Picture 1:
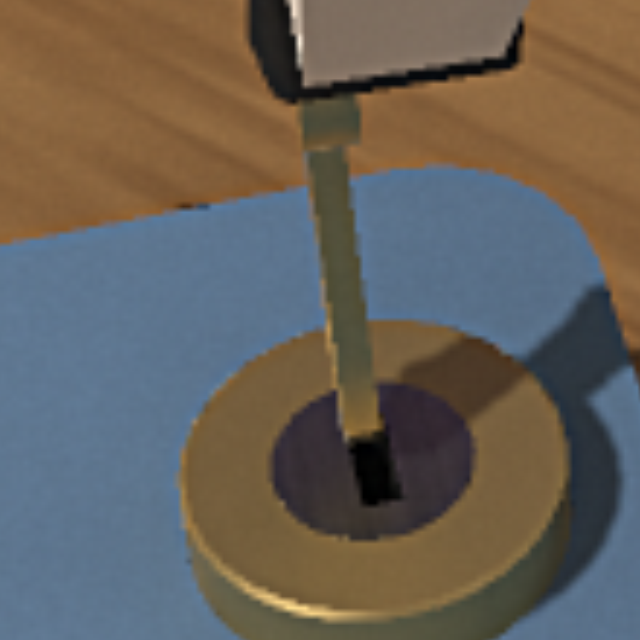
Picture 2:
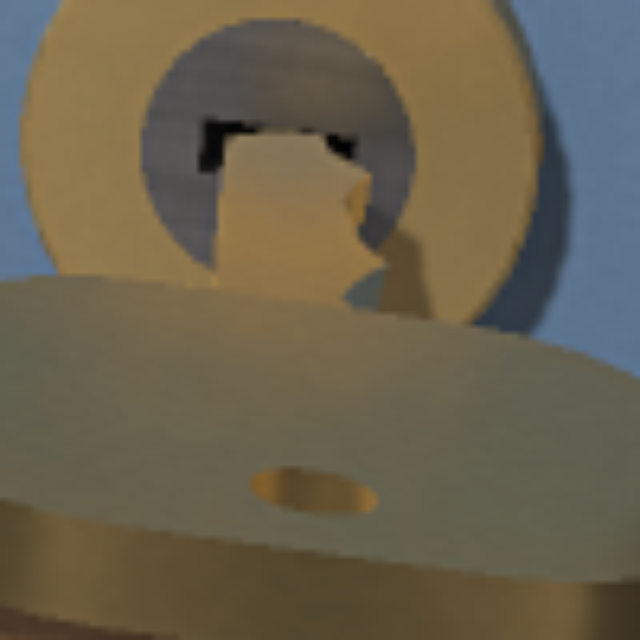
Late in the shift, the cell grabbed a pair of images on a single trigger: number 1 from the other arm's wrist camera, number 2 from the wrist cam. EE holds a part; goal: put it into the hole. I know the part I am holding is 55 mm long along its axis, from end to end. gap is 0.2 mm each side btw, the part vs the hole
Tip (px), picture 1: (360, 431)
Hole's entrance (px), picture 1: (373, 460)
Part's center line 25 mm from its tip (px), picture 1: (319, 121)
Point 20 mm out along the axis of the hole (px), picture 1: (346, 242)
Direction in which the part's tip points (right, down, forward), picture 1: [0.03, 0.79, 0.61]
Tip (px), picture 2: (298, 156)
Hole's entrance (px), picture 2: (277, 155)
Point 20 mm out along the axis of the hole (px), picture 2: (223, 263)
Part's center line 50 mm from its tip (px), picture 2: (305, 540)
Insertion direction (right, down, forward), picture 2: [0.08, -0.29, 0.95]
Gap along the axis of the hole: 1.7 mm
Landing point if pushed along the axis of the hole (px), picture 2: (302, 148)
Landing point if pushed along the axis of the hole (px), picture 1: (362, 448)
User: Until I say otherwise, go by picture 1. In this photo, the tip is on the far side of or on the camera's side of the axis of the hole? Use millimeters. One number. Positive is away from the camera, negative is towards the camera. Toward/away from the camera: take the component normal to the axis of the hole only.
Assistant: 1.1
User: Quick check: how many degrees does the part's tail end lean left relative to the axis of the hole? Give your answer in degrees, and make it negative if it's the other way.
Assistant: 0
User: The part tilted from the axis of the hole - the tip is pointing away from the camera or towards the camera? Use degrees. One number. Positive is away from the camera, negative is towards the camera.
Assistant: -6
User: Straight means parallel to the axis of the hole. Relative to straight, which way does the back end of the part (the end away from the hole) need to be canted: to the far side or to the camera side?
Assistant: Camera side
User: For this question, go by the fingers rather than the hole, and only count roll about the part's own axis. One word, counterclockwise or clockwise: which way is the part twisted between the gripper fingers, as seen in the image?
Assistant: clockwise
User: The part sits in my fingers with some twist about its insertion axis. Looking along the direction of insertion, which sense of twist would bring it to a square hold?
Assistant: Counterclockwise
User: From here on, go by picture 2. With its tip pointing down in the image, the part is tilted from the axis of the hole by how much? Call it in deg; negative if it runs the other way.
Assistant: -1
